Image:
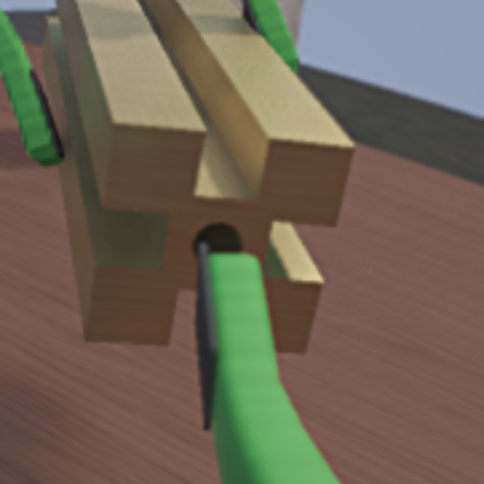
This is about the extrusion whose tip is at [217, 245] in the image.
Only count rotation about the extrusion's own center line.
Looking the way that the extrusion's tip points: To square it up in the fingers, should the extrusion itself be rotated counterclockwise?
no
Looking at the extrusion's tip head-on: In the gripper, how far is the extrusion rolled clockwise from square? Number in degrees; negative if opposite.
26
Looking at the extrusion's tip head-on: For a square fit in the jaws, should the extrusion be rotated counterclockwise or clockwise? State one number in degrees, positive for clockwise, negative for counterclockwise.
-26
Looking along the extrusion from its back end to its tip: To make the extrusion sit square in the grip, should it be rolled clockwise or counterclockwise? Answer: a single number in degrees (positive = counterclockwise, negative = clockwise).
-26
